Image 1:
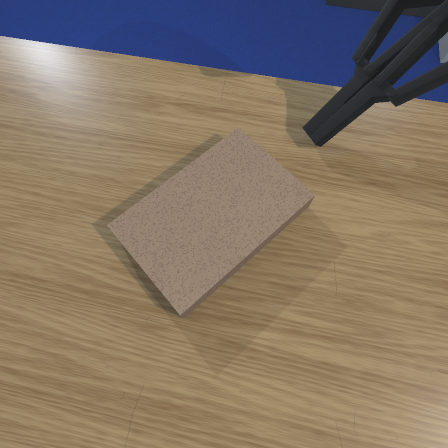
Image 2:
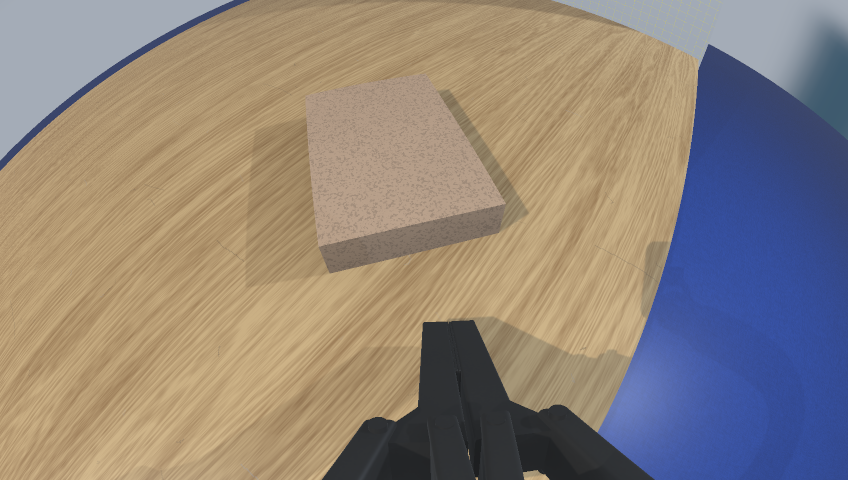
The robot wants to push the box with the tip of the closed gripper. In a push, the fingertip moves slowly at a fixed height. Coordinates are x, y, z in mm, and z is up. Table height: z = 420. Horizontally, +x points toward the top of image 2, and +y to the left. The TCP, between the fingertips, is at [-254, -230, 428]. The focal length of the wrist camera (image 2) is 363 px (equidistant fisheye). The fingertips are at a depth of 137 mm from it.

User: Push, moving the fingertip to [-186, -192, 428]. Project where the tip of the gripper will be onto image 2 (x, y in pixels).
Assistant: [366, 206]

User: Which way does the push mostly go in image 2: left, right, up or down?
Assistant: up

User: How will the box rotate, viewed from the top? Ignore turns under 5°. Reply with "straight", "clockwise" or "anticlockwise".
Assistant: clockwise

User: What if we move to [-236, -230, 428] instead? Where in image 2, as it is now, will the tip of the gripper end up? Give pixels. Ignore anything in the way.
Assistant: [446, 295]

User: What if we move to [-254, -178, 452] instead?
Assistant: [299, 308]

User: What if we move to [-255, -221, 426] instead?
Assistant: [424, 341]

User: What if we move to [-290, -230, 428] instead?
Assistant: [451, 429]

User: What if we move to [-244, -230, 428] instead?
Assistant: [447, 315]
